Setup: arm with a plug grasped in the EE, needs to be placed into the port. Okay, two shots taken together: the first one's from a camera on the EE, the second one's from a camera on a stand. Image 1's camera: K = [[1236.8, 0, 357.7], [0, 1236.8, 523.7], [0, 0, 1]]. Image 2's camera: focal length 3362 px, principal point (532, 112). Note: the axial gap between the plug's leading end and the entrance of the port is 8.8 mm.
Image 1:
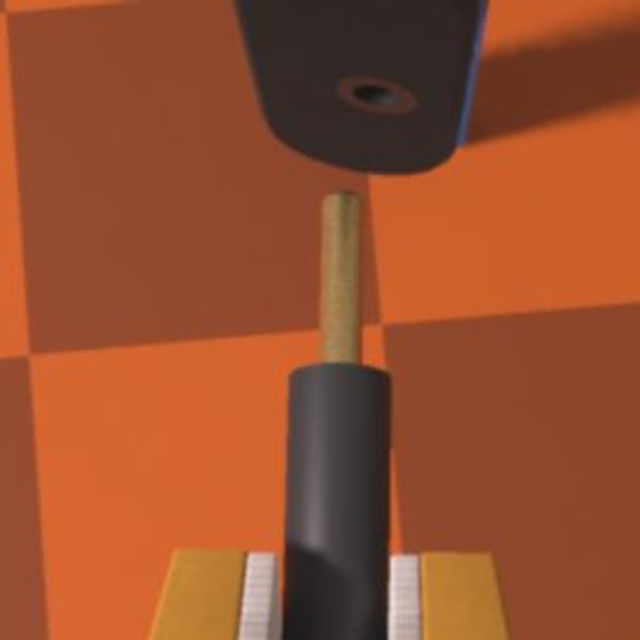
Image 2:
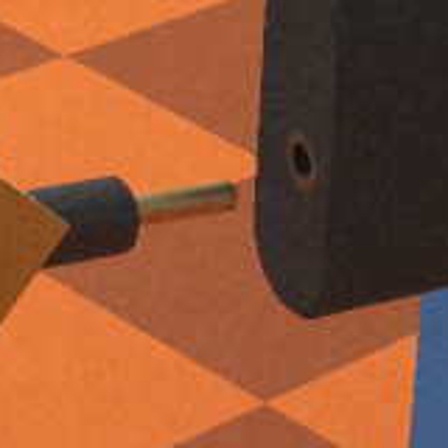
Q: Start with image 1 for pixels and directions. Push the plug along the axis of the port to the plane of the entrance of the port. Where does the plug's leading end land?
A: (360, 108)
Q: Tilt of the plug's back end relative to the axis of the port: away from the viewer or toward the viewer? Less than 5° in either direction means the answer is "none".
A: toward
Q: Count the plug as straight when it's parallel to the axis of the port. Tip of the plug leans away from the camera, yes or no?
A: Yes
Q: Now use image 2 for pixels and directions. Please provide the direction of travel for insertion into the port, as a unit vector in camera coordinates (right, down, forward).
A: [0.84, -0.17, 0.51]
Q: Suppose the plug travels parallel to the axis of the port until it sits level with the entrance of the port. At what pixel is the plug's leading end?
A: (293, 181)
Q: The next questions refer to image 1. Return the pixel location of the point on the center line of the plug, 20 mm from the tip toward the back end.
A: (339, 399)
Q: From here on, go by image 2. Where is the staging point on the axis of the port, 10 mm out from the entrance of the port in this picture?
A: (230, 175)
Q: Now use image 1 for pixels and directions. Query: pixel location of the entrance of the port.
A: (377, 95)
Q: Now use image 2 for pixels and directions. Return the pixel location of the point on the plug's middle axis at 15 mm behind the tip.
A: (135, 211)
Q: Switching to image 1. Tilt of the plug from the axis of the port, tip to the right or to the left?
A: left
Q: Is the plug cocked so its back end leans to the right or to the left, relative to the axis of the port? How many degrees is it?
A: right, 9°
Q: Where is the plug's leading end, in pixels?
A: (343, 197)
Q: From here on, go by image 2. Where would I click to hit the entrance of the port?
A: (301, 161)
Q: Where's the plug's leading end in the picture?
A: (231, 194)
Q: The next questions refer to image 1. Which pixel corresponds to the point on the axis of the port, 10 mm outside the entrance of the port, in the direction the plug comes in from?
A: (357, 200)
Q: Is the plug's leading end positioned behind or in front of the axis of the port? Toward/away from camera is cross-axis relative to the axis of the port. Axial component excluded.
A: behind
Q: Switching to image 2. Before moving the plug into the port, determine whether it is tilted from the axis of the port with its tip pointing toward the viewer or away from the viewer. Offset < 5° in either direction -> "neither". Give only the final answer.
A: away
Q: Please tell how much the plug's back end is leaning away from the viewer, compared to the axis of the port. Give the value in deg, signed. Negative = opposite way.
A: -12
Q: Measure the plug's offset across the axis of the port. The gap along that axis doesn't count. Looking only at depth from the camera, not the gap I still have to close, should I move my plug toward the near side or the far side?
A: Toward the near side.
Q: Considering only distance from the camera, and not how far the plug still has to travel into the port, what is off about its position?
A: It is too far from the camera
